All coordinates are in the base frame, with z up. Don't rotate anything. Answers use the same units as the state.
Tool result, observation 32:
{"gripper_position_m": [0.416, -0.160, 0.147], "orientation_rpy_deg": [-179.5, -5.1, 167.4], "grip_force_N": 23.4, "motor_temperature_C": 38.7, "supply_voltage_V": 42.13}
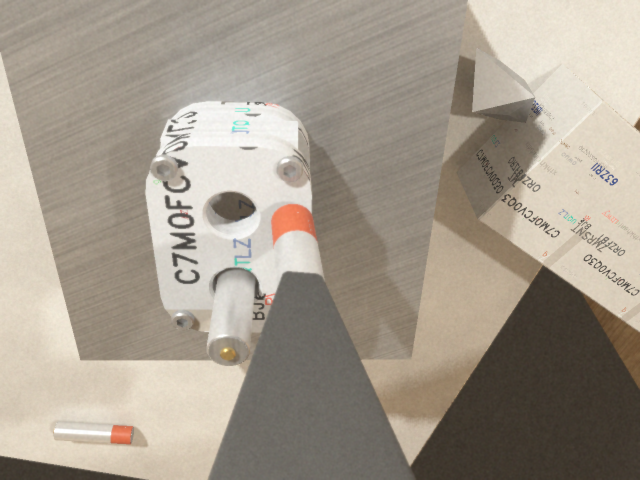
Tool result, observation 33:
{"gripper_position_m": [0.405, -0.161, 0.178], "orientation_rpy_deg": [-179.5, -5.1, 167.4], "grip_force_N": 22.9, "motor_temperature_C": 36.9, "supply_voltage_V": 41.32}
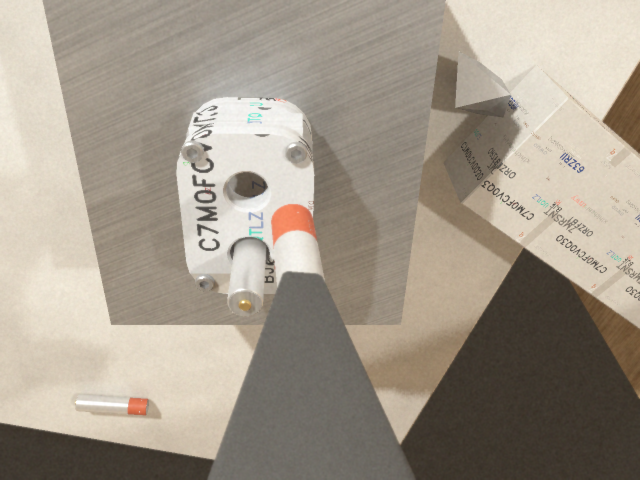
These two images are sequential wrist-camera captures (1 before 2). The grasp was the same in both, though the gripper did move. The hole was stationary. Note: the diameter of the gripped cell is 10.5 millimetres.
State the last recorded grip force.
22.9 N
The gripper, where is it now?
[0.405, -0.161, 0.178]
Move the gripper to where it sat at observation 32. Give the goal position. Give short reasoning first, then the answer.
Now at [0.405, -0.161, 0.178]
Move by [0.011, 0.001, -0.031]
x: 0.405 + 0.011 = 0.416
y: -0.161 + 0.001 = -0.160
z: 0.178 - 0.031 = 0.147
Answer: [0.416, -0.160, 0.147]
